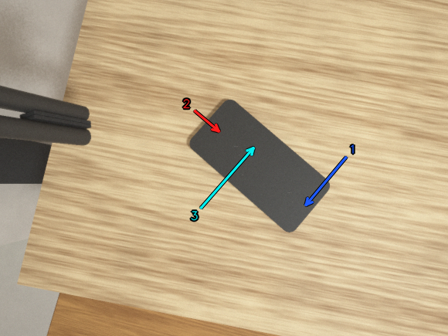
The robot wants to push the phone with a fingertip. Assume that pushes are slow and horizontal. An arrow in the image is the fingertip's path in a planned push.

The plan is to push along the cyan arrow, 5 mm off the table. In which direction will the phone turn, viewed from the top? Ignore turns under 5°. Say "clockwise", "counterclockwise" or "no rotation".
clockwise
